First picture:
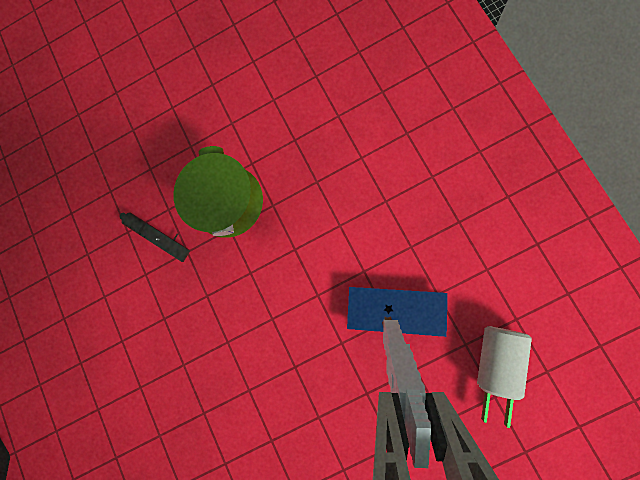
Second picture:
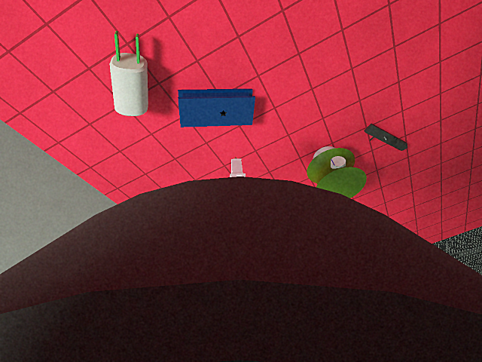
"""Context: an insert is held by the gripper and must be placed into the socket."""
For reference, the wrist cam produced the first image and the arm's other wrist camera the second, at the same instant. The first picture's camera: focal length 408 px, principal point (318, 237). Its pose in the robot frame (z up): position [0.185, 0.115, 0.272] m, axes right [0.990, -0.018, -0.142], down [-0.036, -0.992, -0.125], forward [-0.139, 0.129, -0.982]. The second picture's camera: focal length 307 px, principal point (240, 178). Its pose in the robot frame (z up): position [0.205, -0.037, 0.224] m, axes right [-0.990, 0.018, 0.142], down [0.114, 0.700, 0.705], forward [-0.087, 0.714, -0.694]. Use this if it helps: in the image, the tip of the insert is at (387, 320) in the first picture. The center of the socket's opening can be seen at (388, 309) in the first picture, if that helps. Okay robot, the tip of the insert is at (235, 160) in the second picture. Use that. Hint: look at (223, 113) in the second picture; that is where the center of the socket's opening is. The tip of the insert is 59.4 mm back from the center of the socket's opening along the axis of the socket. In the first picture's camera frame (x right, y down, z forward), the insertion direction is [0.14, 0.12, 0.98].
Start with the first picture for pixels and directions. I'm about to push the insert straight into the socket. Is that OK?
Not yet. Tilt the insert's tail end 5 degrees left and 20 degrees toward the top of the picture, pivoting on its leading end. Move the insert 2.1 mm right and 2.5 mm toward the top of the picture. Then slide it straight in.
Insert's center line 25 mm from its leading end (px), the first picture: (394, 345)
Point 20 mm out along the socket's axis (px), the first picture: (389, 310)
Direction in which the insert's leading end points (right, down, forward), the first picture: [0.05, -0.22, 0.97]
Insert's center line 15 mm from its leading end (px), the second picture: (236, 169)
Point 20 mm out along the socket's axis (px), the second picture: (226, 128)
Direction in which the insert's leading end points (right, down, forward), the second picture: [-0.05, -0.43, 0.90]
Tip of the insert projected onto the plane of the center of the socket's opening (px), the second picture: (225, 110)
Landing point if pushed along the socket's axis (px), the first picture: (385, 313)
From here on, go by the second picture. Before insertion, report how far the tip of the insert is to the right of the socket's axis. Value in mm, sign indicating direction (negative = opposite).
+2.4
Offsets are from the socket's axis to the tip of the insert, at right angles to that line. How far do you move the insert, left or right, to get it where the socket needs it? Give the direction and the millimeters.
2.4 mm left
